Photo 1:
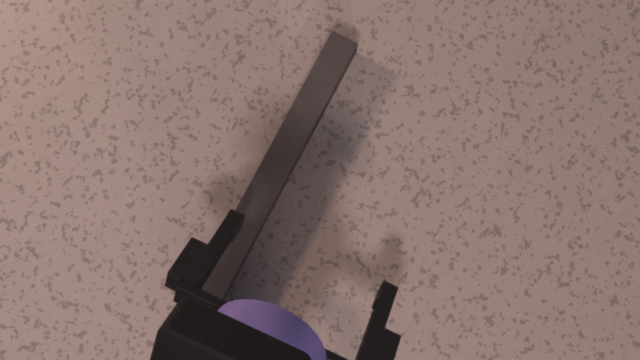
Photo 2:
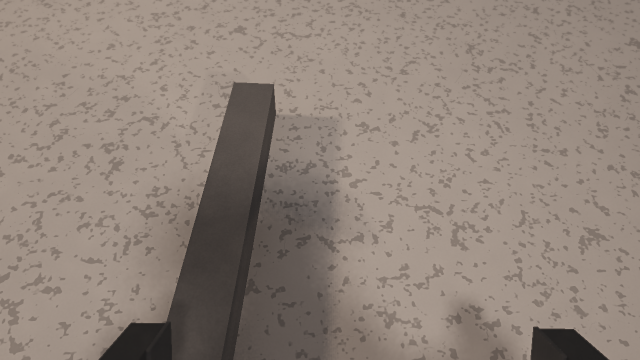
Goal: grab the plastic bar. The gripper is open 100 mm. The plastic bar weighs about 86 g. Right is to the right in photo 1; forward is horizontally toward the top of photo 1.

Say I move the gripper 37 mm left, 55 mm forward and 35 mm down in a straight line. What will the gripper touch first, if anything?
Nothing
